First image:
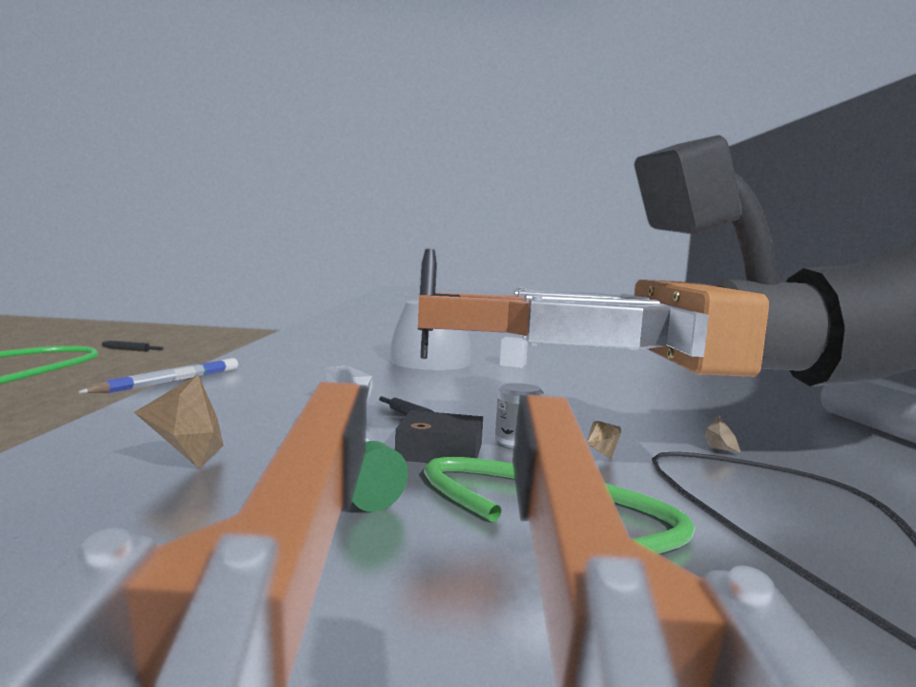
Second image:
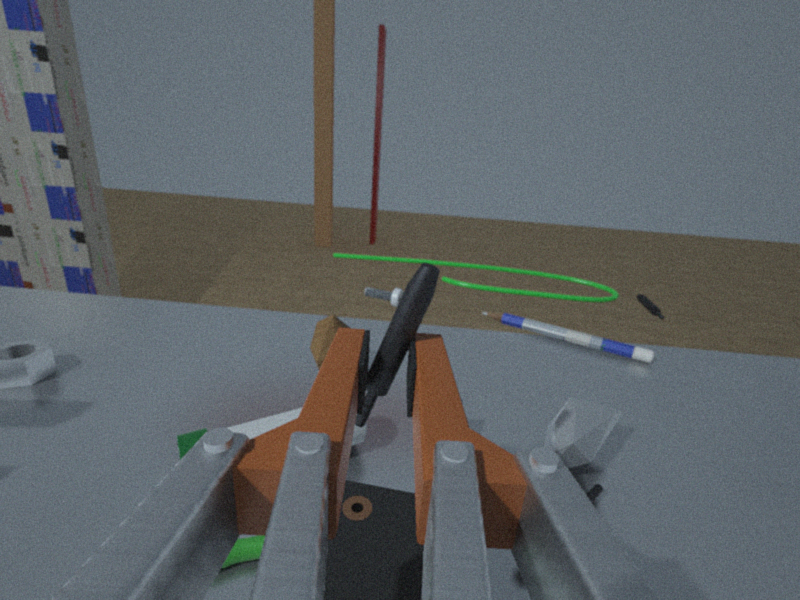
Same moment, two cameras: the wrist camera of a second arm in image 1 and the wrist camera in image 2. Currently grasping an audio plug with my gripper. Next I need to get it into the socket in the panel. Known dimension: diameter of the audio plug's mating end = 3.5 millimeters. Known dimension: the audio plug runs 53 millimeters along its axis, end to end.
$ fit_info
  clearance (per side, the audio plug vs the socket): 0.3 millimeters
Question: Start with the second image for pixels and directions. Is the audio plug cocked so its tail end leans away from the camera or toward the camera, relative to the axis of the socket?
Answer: toward
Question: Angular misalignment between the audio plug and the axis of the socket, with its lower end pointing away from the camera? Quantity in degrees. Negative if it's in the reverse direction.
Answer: 2.0
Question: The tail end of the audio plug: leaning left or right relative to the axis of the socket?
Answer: right
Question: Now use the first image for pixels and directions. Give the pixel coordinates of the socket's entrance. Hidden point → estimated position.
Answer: x=421, y=425
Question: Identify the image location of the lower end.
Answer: x=423, y=358
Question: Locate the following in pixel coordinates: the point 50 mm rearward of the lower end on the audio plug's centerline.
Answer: x=429, y=256
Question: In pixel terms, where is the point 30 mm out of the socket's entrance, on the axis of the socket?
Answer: x=423, y=364
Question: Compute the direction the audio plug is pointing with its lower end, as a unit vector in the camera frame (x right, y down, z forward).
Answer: [-0.05, 0.98, -0.17]
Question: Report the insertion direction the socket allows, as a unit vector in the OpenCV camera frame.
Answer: [-0.05, 0.99, 0.16]
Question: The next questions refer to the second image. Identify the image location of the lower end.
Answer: x=358, y=424
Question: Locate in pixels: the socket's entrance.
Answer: x=357, y=507
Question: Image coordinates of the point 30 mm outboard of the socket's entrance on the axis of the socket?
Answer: x=360, y=432
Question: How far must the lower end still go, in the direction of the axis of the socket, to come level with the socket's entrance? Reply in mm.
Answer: 33.0 mm
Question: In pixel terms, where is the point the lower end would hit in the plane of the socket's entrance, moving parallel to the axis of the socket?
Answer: x=355, y=507
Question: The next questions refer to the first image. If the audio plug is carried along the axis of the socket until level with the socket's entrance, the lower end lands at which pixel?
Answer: x=420, y=426
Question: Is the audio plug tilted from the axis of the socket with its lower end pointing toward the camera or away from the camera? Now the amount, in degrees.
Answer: toward, 18.5 deg
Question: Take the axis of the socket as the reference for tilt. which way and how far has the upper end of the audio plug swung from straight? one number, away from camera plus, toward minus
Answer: +18.5°
